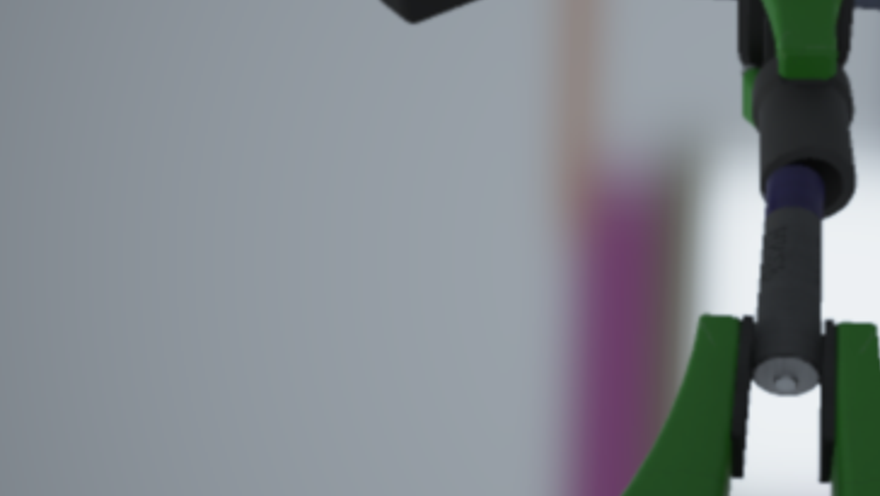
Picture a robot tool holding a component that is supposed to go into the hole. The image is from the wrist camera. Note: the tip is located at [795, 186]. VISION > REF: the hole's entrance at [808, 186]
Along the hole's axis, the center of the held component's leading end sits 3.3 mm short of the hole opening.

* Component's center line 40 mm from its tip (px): [787, 357]
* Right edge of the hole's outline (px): [843, 184]
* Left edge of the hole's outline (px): [773, 188]
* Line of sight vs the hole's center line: 38 degrees
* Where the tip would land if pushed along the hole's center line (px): [794, 175]
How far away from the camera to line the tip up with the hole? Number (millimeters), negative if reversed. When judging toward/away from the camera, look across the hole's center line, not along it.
2.7
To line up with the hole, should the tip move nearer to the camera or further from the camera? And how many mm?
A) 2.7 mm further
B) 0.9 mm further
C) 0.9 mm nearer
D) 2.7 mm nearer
A
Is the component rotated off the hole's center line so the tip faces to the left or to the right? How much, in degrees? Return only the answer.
Right, 4 degrees
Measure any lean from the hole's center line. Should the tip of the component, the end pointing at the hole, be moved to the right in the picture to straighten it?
No
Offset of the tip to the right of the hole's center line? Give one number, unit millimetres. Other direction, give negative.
-2.4
